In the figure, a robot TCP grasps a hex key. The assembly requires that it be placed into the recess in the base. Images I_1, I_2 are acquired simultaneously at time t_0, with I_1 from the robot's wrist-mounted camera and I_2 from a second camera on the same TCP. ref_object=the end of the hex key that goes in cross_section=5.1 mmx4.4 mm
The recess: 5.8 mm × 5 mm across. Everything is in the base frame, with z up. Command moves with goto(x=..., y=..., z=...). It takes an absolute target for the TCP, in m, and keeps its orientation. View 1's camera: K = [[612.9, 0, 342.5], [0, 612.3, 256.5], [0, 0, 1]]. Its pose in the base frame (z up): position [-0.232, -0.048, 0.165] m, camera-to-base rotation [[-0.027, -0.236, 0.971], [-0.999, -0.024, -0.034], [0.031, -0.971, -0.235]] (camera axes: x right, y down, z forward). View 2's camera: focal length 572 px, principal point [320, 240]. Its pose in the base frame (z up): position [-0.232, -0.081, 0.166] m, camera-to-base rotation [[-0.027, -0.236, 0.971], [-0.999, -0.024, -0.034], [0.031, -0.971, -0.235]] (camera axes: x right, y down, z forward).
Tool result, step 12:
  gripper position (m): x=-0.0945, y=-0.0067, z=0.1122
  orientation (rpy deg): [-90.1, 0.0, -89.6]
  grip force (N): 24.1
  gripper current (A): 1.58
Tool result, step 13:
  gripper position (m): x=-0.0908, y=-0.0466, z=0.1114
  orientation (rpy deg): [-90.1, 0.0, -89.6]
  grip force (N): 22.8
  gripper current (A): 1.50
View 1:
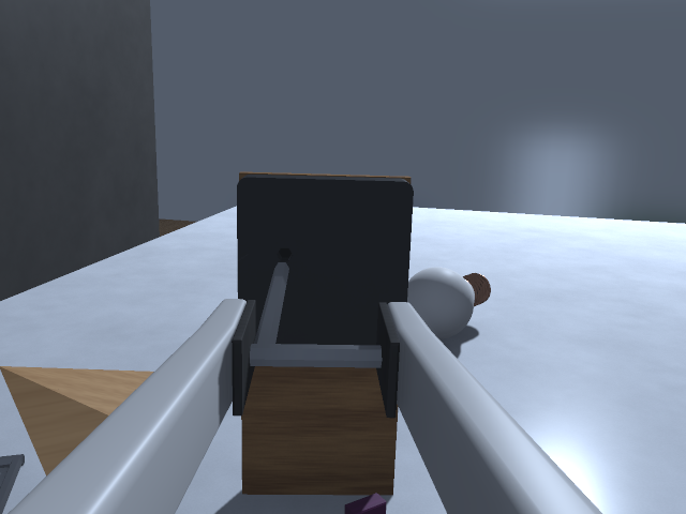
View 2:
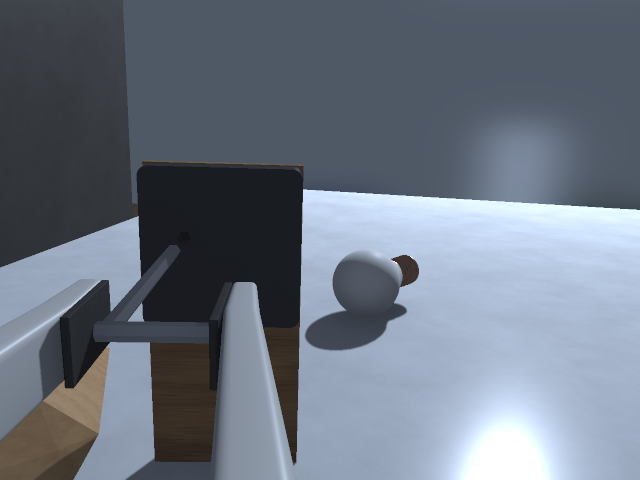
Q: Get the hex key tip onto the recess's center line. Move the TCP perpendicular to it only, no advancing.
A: goto(x=-0.0908, y=-0.0464, z=0.1114)
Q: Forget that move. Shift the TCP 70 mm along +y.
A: goto(x=-0.0908, y=0.0234, z=0.1114)
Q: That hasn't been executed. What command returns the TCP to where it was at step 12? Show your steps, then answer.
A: Now at x=-0.0908, y=-0.0466, z=0.1114
Move by x=-0.0037, y=0.0399, z=0.0008
x: -0.0908 - 0.0037 = -0.0945
y: -0.0466 + 0.0399 = -0.0067
z: 0.1114 + 0.0008 = 0.1122
Final answer: goto(x=-0.0945, y=-0.0067, z=0.1122)
